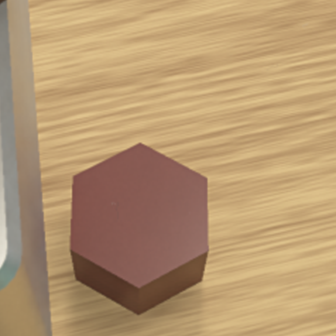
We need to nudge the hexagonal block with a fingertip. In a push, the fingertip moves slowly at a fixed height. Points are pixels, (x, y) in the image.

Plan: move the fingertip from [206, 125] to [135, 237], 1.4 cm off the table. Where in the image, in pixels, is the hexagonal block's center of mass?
[139, 230]

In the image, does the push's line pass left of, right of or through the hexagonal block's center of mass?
Through it

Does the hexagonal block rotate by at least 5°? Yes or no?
No
